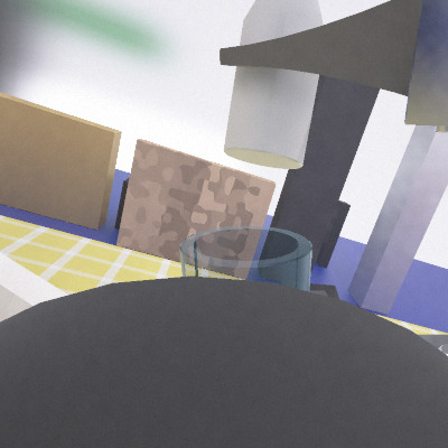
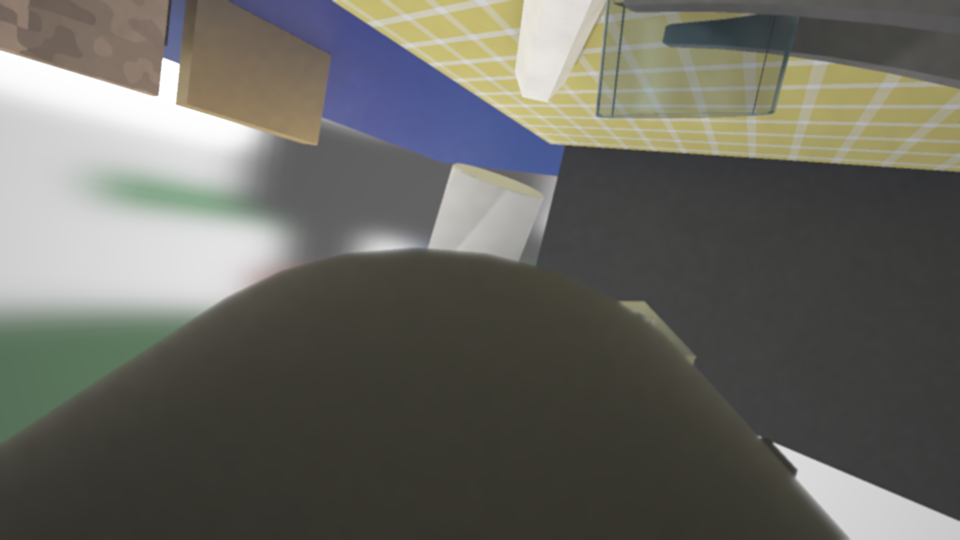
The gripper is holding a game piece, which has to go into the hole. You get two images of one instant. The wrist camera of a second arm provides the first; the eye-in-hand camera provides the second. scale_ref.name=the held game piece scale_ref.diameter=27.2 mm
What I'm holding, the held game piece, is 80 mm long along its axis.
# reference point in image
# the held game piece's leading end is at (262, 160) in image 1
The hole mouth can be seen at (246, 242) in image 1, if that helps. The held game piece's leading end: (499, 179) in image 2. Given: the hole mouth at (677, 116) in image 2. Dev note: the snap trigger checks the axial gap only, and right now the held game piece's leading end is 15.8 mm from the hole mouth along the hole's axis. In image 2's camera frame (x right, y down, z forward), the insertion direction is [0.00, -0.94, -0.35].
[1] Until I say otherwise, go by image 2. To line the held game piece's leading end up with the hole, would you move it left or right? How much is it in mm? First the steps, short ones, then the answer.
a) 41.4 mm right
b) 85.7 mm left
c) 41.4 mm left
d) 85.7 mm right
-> Leading end at (499, 179), hole at (677, 116)
Gap along the axis ≈ 15.8 mm
Pushed straight in, it lands at (500, 119)
Its miss has a component of 175.1 px left
Scale that way ≈ 4.23 px/mm
Offset = 175.1 / 4.23 = 41.4 mm
So: a

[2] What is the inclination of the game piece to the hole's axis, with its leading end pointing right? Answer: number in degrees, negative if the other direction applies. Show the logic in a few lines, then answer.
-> Leading end at (499, 179)
10 mm back along its center line: (487, 212)
If it were straight, that would be at (498, 214)
The difference has a component of 10.6 px left
At about 3.35 px/mm, that's 10.6 / 3.35 = 3.2 mm
Its tail end leans asin(3.2 / 10) = 19° that way, so its leading end points right
So: 19

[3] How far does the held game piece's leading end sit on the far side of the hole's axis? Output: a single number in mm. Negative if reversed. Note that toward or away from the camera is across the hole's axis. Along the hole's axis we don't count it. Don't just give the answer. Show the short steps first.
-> Image 2: leading end at (499, 179), hole at (677, 116)
Image 1: leading end at (262, 160), hole at (246, 242)
Let g be the gap along the axis, d the offset away from image 2's camera, and s the offset to the right in image 2
s ≈ -41.4 mm
In image 2 it looks 15.8 mm out along the axis: 1.0 g + 0.03 d + 0.01 s = 15.8
In image 1 it looks 5.9 mm across the axis (right is positive): -0.93 d - 0.37 s = 5.9
Solving: g = 15.9 mm, d = 10.1 mm
So: 10.1

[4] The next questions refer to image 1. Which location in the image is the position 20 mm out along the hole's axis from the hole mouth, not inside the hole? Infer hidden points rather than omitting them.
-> (245, 163)

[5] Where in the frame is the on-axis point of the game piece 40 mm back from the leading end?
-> (284, 33)

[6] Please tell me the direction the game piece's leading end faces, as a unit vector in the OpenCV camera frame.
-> [-0.17, 0.97, 0.16]

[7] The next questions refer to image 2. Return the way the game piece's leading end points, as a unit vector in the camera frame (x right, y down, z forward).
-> [0.32, -0.88, -0.34]

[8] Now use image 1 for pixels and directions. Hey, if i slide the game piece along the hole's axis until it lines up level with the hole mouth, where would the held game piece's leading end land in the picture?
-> (262, 206)
